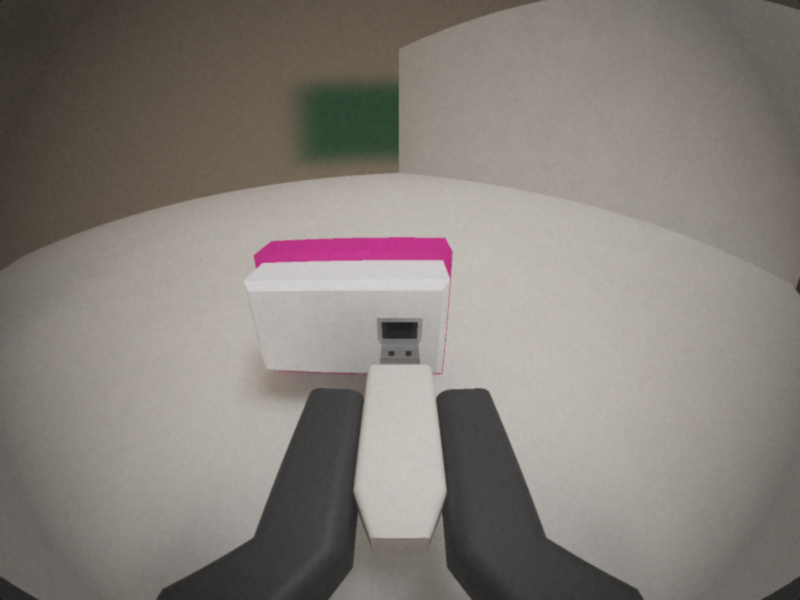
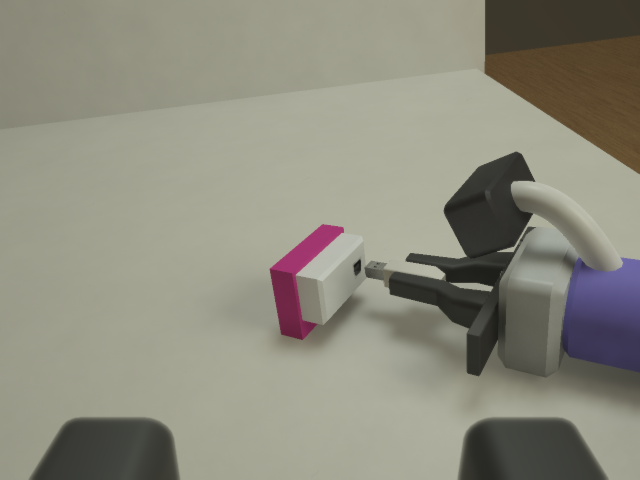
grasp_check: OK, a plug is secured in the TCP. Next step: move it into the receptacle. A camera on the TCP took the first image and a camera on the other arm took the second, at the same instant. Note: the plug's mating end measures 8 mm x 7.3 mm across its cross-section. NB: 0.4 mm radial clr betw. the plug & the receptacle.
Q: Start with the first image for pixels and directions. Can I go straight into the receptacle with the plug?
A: Yes. It's lined up and straight, so guide it straight in.
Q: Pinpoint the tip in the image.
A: [399, 351]
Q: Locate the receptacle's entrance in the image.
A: [399, 335]
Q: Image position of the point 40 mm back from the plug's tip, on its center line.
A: [399, 520]
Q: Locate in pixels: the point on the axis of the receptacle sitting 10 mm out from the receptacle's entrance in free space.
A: [399, 360]
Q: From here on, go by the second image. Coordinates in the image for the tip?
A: [368, 269]
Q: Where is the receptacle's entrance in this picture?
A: [357, 267]
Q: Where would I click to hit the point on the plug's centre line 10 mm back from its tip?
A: [384, 272]
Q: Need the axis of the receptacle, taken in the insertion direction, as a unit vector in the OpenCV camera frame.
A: [-0.86, -0.14, 0.50]
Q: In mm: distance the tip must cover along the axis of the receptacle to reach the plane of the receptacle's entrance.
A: 6.6 mm
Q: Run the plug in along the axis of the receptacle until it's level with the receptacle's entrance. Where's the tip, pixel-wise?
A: [357, 267]
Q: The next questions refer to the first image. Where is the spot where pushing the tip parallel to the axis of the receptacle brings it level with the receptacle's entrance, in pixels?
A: [399, 335]
